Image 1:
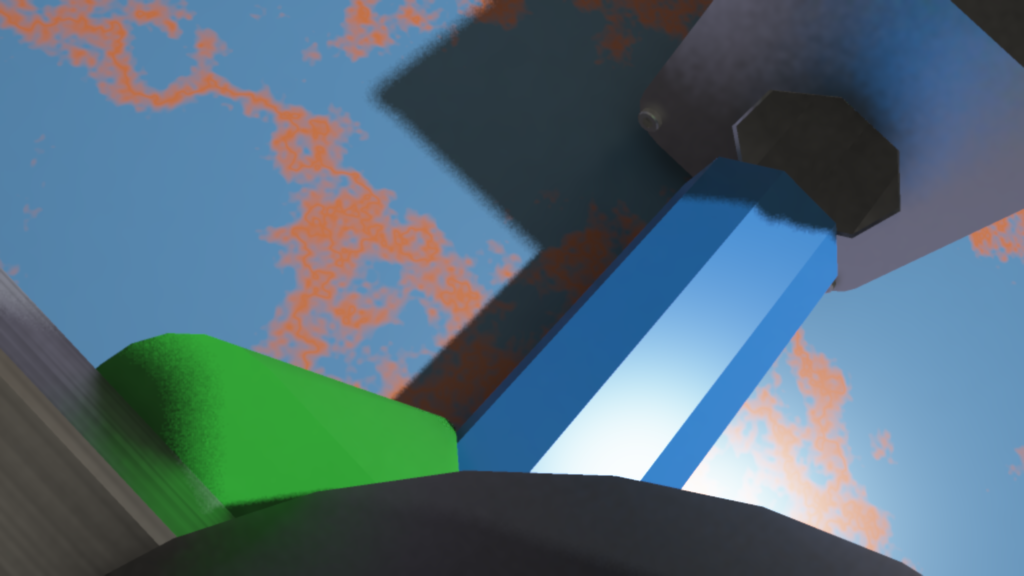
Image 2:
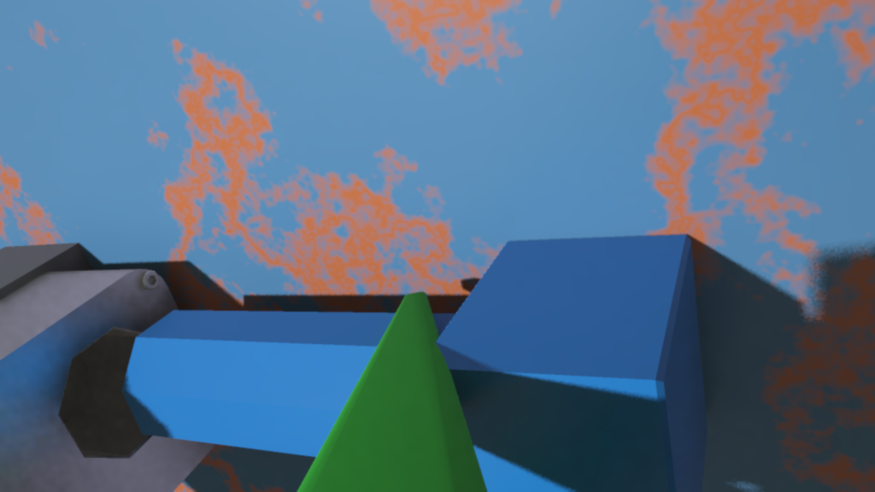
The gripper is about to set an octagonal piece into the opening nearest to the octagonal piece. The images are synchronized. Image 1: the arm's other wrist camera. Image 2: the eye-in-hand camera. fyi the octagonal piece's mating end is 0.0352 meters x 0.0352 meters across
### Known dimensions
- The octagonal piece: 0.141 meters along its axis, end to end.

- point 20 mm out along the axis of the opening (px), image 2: (170, 397)
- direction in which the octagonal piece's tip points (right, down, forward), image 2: [-0.89, 0.03, 0.45]
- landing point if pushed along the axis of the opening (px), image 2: (142, 372)
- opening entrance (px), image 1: (812, 166)
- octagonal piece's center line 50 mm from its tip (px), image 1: (624, 390)
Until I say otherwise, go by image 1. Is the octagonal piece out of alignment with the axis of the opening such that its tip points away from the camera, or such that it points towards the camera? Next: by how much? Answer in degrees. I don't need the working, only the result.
0°
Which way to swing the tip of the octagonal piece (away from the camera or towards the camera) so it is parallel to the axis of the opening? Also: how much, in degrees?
0°
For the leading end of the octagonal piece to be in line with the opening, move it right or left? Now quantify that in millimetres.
right, 0.7 mm
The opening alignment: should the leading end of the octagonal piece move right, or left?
right
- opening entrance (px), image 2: (122, 392)
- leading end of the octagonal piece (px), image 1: (758, 228)
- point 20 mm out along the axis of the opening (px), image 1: (765, 224)
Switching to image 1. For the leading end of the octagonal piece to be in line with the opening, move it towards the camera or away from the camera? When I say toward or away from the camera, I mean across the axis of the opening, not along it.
towards
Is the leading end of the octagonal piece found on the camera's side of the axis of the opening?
no
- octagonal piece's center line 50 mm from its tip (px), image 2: (316, 384)
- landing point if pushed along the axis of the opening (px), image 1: (792, 186)
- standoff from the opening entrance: 15.0 mm
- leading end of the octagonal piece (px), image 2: (177, 374)
